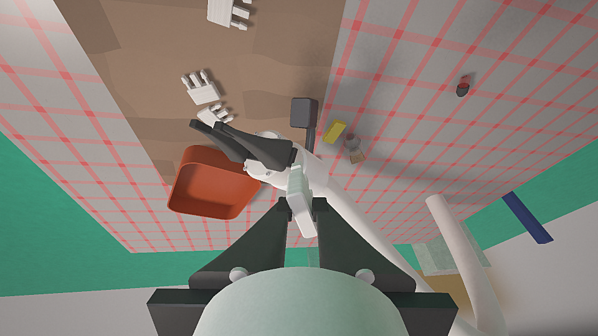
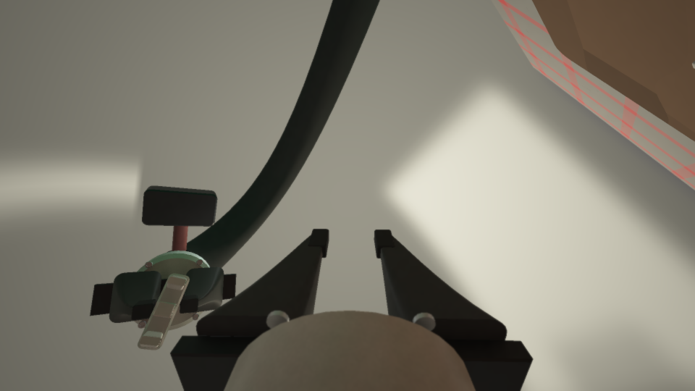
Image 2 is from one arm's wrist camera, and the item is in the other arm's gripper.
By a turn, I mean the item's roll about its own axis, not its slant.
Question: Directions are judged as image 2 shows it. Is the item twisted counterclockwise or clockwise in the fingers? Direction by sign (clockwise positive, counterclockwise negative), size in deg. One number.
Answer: 18

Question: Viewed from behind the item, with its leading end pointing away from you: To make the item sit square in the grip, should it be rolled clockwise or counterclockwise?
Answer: Clockwise

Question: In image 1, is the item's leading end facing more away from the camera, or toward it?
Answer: Away

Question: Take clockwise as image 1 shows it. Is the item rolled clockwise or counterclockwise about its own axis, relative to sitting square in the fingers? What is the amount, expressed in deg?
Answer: Counterclockwise, 18°
